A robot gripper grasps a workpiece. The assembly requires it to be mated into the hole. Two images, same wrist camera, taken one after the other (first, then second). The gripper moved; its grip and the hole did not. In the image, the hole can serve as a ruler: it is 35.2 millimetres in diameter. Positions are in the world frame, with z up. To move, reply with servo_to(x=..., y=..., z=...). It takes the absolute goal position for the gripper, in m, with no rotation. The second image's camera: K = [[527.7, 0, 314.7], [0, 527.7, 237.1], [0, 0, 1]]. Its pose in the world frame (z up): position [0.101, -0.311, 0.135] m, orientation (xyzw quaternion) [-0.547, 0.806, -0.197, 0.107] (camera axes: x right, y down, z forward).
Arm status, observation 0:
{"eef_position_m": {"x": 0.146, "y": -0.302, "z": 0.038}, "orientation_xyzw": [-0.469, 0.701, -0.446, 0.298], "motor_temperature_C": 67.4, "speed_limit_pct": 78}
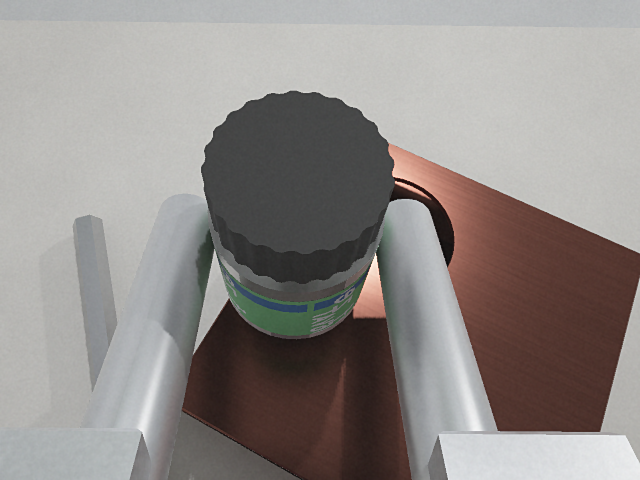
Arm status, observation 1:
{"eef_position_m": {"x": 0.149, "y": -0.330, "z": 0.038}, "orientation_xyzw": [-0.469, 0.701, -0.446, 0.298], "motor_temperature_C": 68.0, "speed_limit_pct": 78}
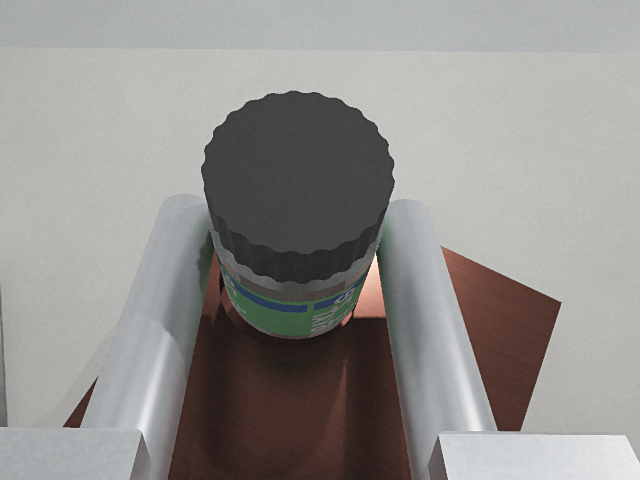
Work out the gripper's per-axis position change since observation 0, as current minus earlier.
{"x": 0.003, "y": -0.028, "z": 0.000}
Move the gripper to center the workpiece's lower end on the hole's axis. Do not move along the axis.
servo_to(x=0.151, y=-0.330, z=0.038)
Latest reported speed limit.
78%
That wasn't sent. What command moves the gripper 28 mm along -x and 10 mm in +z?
servo_to(x=0.121, y=-0.330, z=0.048)
